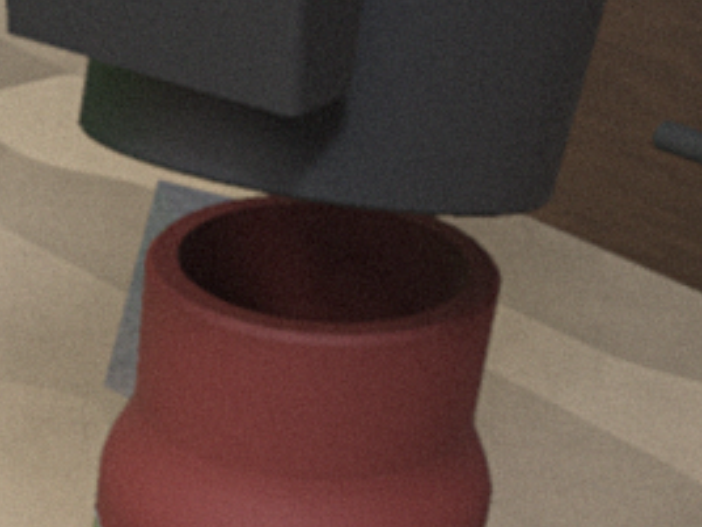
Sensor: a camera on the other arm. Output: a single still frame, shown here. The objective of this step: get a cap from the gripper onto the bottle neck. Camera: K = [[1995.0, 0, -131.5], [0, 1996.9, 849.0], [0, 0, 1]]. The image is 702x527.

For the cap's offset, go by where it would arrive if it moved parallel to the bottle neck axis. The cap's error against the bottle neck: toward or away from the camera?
Toward
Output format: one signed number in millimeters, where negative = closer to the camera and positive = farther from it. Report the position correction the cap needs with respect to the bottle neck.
9.9
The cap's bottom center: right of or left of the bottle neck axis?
Left
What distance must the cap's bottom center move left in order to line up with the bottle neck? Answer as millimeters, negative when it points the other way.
-1.7
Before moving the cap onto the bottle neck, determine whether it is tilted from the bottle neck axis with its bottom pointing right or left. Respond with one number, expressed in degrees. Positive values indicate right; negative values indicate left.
-5
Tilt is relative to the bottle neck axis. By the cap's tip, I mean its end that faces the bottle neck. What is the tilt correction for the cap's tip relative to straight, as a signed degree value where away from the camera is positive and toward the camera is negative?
+12°
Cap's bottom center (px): [310, 159]
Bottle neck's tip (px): [321, 259]
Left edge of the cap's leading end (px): [78, 121]
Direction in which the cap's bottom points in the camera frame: [-0.12, 0.86, 0.49]
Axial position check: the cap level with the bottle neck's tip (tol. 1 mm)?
No
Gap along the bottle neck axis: 11.1 mm
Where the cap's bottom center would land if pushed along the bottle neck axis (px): [290, 315]
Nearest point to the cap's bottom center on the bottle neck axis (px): [342, 108]
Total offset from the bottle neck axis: 10.0 mm
